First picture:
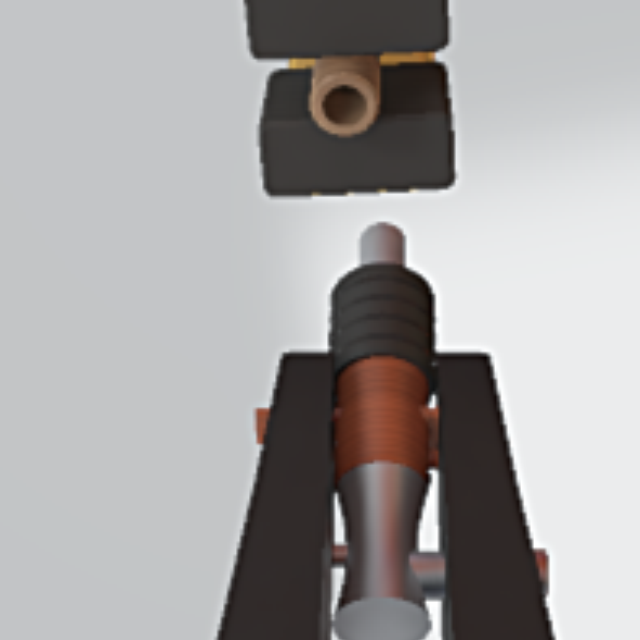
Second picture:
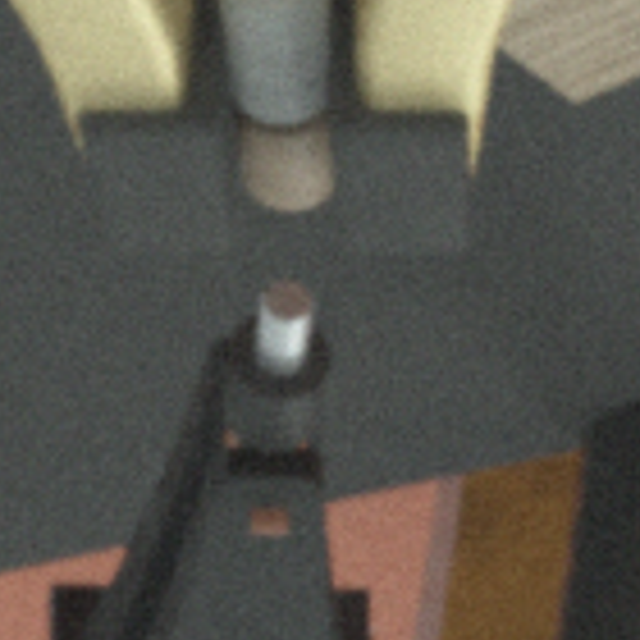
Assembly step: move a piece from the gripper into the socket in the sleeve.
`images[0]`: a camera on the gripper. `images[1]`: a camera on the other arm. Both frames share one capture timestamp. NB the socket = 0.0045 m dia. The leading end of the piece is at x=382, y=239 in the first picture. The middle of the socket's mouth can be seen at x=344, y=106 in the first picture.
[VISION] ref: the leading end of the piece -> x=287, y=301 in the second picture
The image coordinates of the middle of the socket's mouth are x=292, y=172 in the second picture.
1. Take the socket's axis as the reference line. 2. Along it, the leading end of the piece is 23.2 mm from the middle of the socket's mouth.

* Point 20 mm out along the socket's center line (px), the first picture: x=339, y=204
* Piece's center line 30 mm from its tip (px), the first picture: x=382, y=514
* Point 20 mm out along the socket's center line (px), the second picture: x=307, y=320
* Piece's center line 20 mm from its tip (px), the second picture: x=268, y=426
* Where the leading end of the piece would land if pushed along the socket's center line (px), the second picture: x=268, y=128
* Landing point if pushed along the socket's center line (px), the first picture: x=382, y=120
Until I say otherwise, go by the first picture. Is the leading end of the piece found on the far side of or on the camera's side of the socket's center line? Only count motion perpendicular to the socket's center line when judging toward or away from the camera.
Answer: Far side
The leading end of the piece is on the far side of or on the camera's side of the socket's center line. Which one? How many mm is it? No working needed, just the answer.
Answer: Far side, 1.5 mm
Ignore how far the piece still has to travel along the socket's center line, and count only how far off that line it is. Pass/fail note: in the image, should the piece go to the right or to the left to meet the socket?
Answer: To the left
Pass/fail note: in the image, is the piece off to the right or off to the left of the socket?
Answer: Off to the right
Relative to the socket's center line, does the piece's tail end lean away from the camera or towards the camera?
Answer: Away
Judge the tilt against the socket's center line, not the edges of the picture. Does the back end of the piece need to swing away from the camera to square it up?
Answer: No
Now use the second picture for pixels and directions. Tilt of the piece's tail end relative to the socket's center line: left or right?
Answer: Left
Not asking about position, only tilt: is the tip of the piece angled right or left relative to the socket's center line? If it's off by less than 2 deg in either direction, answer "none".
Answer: Right
